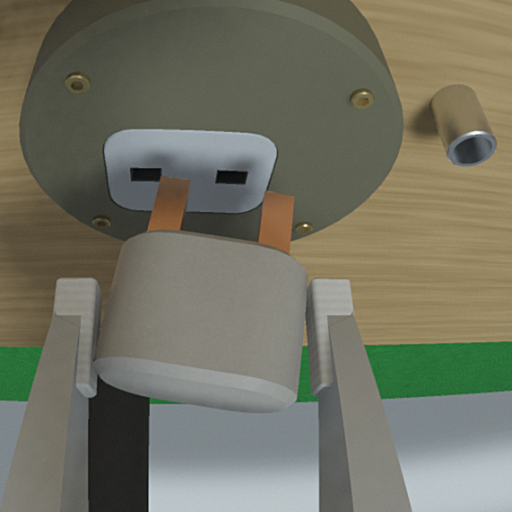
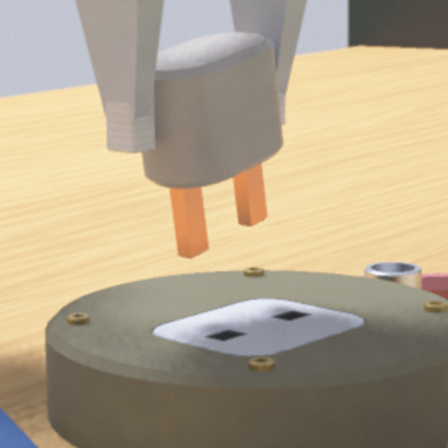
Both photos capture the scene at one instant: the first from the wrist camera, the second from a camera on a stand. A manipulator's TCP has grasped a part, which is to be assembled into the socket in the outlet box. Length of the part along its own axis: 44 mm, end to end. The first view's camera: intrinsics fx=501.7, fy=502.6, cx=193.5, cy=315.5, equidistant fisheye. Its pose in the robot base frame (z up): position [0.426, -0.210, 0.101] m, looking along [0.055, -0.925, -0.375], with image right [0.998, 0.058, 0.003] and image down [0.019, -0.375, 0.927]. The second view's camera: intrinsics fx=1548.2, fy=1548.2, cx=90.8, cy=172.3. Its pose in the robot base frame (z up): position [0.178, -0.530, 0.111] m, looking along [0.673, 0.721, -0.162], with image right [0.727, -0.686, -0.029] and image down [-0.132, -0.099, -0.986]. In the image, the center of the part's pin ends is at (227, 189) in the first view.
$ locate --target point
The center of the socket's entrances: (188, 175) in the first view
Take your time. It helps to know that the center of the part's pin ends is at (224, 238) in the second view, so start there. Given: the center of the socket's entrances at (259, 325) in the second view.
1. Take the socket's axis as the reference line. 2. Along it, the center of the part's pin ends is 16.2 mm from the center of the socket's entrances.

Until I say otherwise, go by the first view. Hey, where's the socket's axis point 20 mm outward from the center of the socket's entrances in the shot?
(188, 242)
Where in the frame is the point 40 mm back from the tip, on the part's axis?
(196, 370)
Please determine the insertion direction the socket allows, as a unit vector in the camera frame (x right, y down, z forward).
[0.00, -0.93, 0.38]
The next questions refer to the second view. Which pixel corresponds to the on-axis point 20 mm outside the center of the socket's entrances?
(258, 236)
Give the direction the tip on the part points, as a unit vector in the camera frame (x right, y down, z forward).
[0.14, 0.95, 0.29]
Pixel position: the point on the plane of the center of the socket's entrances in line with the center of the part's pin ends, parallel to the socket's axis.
(225, 306)
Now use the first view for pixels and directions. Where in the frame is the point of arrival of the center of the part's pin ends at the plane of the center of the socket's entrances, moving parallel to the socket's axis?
(224, 133)
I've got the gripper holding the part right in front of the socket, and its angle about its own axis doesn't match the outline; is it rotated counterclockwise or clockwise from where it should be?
It's rotated 3° counterclockwise from where it should be.
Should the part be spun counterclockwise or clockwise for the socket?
Clockwise
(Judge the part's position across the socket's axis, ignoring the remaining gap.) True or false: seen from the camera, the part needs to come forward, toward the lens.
False
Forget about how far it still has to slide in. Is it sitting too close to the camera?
Yes
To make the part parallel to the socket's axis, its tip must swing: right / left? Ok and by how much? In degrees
Left, 10°
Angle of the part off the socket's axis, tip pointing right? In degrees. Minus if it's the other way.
10
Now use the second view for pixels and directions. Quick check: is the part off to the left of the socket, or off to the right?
It's off to the left.
